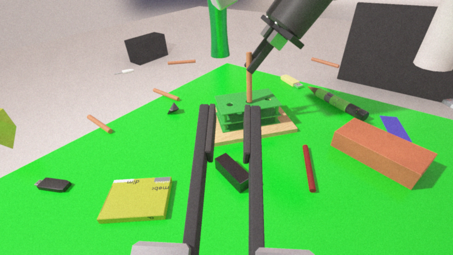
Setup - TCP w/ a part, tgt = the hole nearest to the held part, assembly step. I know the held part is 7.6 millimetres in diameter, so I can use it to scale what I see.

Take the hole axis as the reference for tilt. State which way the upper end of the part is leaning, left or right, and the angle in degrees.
Left, 2 degrees
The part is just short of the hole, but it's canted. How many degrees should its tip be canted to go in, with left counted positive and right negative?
+2°
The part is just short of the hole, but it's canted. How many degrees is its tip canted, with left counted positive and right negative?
-2°
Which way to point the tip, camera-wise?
Away from the camera.
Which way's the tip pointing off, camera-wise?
Toward the camera.
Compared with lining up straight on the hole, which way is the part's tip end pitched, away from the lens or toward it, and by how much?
Toward the lens, 14°
